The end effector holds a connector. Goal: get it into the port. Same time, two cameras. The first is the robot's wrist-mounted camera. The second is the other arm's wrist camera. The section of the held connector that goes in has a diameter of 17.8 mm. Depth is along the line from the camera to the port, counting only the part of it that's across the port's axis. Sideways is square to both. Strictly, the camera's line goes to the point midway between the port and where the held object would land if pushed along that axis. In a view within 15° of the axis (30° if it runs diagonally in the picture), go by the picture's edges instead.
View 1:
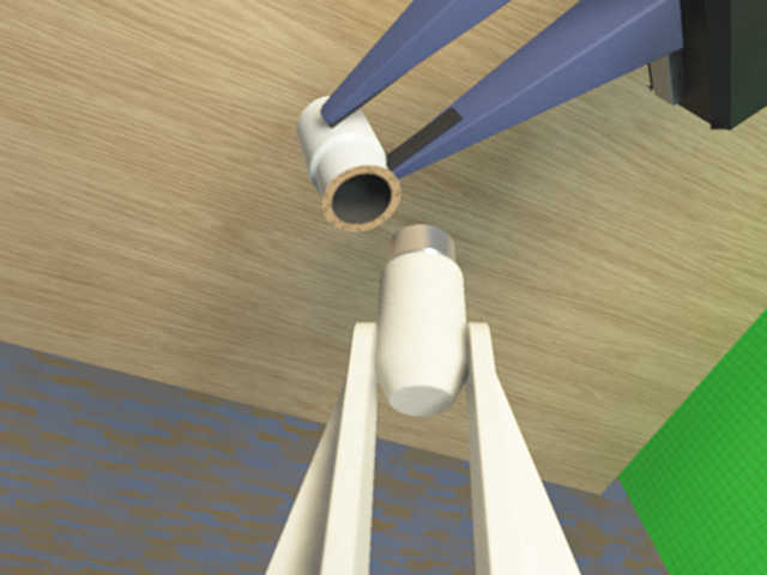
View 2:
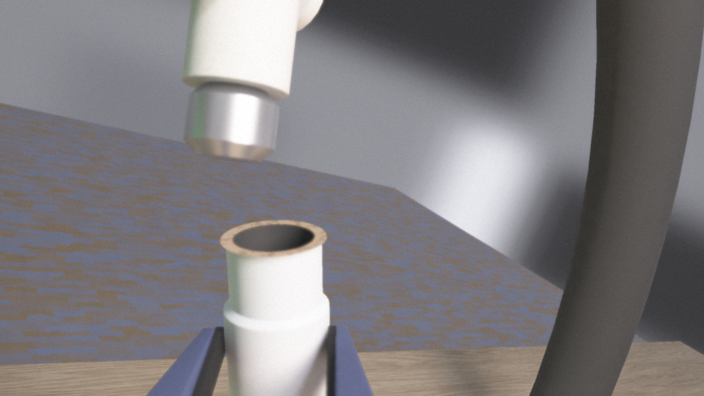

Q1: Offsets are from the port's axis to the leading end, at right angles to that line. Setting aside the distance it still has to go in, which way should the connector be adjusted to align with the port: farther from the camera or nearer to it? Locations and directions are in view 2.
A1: Farther

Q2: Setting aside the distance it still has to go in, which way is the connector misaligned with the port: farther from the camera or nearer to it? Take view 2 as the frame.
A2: Nearer

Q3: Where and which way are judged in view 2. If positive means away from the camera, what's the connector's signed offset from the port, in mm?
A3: -7.3 mm

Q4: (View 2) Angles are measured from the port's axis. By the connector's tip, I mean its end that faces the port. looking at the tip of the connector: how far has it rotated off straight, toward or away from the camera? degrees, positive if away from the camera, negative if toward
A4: -17°

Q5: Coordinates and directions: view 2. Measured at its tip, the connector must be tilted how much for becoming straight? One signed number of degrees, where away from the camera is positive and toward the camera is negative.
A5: +17°

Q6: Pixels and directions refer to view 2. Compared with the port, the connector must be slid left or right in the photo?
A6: Right

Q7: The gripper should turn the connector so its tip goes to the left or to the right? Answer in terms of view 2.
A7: So the tip goes to the right.

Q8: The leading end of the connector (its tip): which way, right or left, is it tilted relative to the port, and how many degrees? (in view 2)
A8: Left, 9°

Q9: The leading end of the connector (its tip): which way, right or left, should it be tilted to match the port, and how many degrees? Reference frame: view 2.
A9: Right, 9°
